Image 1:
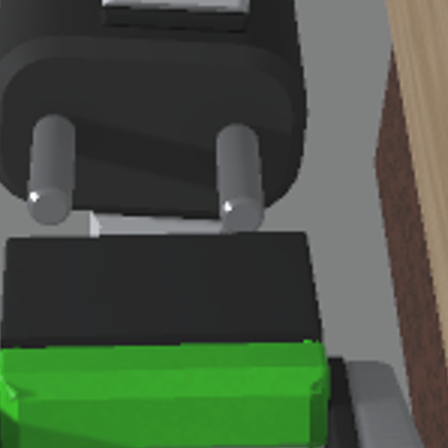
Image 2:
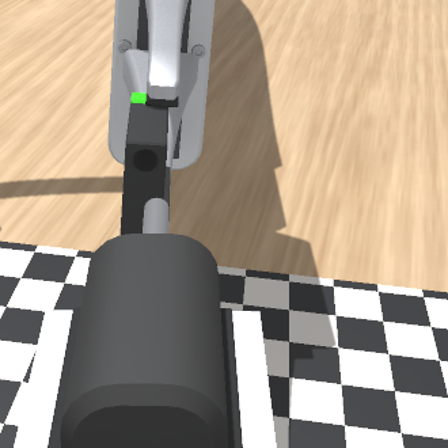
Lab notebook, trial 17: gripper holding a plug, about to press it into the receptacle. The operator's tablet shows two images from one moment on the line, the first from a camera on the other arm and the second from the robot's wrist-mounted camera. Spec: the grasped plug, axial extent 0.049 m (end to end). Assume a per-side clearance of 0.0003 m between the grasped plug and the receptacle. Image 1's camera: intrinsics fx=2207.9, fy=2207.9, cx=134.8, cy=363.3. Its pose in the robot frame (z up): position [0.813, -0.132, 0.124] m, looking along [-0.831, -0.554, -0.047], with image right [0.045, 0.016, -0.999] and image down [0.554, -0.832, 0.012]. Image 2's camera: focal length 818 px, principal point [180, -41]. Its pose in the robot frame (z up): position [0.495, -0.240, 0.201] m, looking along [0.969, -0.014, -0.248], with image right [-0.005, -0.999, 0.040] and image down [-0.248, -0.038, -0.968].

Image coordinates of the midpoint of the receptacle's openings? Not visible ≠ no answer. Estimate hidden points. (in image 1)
[156, 270]
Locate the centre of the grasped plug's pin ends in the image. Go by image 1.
[146, 214]
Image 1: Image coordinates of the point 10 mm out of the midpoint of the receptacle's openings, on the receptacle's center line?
[154, 216]
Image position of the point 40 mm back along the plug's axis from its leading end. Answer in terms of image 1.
[145, 35]
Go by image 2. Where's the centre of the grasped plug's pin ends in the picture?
[157, 252]
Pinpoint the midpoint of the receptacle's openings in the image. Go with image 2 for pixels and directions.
[142, 204]
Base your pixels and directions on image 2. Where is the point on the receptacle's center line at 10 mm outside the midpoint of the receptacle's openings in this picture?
[140, 234]
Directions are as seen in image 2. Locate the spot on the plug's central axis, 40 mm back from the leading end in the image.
[147, 443]
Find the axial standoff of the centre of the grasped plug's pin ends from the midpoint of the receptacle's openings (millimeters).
16.2 mm
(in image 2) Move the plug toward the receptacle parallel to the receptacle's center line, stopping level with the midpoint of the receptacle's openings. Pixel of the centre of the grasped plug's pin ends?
[159, 202]
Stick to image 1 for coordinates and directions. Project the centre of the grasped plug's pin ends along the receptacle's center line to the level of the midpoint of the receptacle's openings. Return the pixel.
[149, 301]
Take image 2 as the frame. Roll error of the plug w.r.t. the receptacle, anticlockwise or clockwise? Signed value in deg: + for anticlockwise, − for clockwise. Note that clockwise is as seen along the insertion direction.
4
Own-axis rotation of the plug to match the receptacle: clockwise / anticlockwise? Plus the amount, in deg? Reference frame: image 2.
clockwise, 4°
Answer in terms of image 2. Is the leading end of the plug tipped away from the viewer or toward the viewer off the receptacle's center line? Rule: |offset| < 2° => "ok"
ok
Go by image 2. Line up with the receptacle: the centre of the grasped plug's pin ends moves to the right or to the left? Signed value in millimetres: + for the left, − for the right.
3.3
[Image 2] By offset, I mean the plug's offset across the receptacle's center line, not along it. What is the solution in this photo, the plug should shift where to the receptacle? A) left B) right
A
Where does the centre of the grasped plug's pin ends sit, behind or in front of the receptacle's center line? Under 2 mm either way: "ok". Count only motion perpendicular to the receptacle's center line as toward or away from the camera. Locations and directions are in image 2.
ok
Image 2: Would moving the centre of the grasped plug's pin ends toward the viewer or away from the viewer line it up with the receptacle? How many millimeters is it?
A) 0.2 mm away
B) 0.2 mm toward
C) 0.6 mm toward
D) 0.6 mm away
D
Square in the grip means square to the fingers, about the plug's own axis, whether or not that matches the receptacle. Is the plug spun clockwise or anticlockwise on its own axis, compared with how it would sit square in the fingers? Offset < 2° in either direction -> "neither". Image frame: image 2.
neither
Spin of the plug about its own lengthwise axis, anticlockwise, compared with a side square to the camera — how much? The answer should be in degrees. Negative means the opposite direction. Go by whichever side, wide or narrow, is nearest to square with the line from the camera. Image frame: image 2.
3
